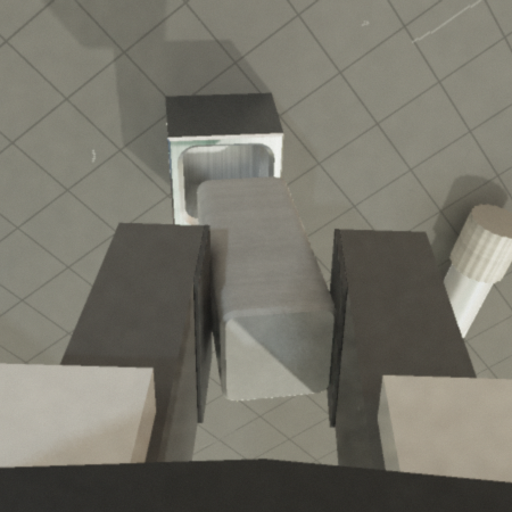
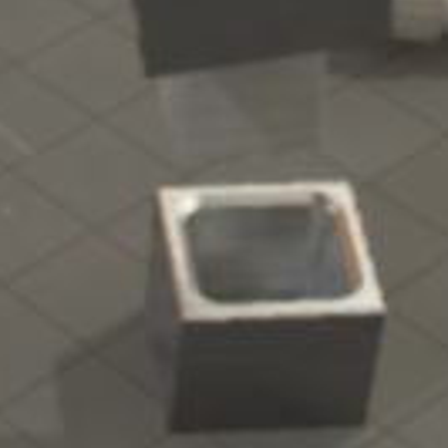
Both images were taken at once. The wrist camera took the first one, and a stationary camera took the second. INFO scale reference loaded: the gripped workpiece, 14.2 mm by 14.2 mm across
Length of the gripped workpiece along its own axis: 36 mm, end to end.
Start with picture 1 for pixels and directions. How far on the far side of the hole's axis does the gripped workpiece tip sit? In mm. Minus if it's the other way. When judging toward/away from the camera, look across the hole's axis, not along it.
-3.8
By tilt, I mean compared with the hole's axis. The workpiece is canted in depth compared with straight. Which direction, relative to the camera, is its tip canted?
Away from the camera
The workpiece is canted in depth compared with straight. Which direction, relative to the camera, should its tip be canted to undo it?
Toward the camera
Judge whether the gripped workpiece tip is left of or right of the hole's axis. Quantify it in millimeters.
1.6 mm right
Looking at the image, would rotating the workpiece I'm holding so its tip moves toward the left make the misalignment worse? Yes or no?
Yes
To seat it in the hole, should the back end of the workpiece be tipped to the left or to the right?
left
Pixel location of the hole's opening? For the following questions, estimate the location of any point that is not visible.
[226, 185]
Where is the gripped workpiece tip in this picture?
[242, 216]
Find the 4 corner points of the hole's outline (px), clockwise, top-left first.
[182, 150], [270, 146], [267, 218], [185, 222]
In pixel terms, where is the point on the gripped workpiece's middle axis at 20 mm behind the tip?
[260, 285]
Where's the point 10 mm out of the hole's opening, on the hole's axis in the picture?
[232, 218]
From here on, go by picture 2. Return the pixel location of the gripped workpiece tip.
[241, 115]
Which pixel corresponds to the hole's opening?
[268, 246]
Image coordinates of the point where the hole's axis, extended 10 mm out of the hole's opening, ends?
[279, 164]
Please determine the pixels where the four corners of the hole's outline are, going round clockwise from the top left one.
[181, 200], [331, 195], [358, 293], [202, 299]
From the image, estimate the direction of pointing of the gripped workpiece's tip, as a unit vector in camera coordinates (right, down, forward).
[0.12, 0.69, 0.72]
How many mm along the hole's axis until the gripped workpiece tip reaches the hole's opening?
15.2 mm
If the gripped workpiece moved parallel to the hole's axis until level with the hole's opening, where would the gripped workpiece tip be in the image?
[226, 240]
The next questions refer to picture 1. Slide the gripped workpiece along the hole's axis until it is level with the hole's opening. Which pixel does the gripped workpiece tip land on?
[232, 166]
